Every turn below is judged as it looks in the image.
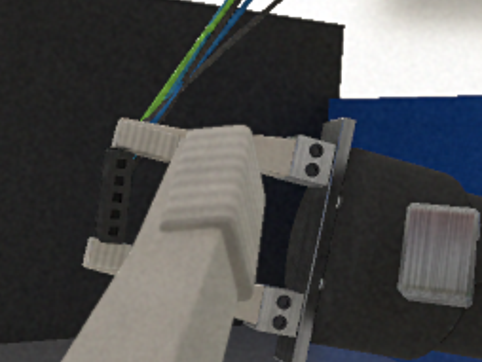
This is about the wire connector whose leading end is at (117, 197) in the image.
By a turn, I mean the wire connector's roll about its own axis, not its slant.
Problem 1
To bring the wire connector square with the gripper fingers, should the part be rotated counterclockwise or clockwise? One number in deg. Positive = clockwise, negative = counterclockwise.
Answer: 8
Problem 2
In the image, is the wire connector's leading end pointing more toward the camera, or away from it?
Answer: Toward
